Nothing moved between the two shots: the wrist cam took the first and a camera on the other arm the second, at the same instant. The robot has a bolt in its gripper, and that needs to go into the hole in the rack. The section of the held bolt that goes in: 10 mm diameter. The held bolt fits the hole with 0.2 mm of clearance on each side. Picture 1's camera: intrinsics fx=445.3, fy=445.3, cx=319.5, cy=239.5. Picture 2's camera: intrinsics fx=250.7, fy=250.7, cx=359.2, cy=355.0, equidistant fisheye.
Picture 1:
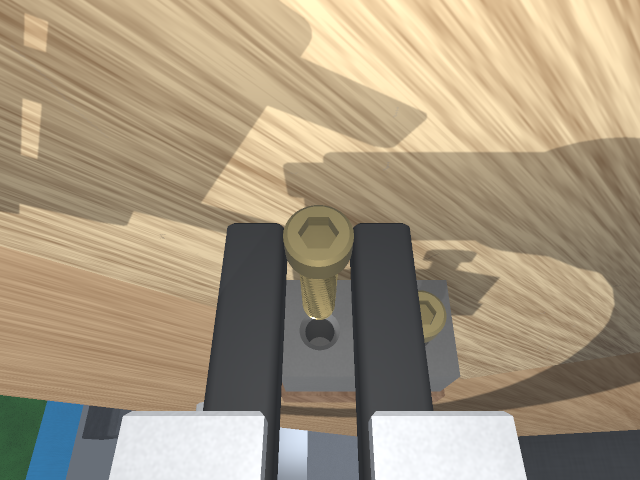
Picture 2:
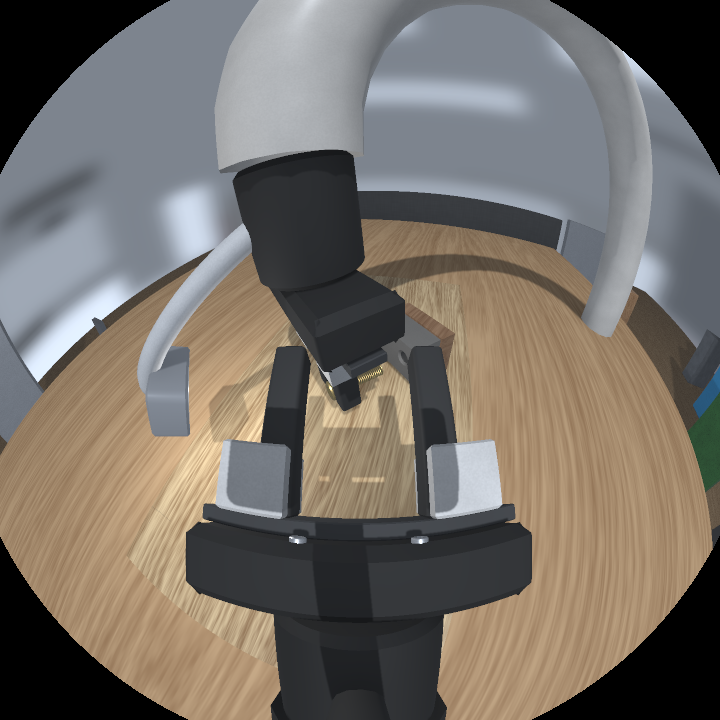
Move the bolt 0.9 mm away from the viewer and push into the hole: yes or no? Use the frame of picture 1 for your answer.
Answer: No. That move goes the wrong way. Move the bolt 0.9 mm toward the viewer. Then slide it straight in.
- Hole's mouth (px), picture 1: (319, 330)
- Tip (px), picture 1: (318, 304)
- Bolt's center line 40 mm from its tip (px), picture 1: (318, 243)
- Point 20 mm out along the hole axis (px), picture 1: (319, 310)
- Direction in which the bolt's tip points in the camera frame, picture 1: [0.00, 0.48, 0.88]
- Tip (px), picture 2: (380, 369)
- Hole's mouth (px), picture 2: (402, 357)
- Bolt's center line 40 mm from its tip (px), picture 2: (335, 388)
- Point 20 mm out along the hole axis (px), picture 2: (383, 366)
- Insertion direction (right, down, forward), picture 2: [0.87, -0.35, 0.35]
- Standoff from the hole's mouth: 22.8 mm
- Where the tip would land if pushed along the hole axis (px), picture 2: (402, 358)
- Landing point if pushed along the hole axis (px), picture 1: (319, 327)
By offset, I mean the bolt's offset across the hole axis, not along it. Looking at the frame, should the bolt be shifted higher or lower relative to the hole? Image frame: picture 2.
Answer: Higher
